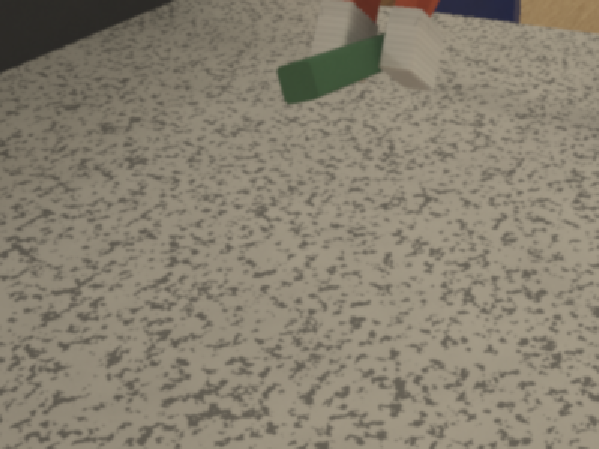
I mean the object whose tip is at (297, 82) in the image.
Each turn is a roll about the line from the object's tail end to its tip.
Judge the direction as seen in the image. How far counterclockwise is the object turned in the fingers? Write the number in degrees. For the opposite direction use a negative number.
17.4
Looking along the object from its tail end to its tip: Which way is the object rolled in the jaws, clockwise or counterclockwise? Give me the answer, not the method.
clockwise
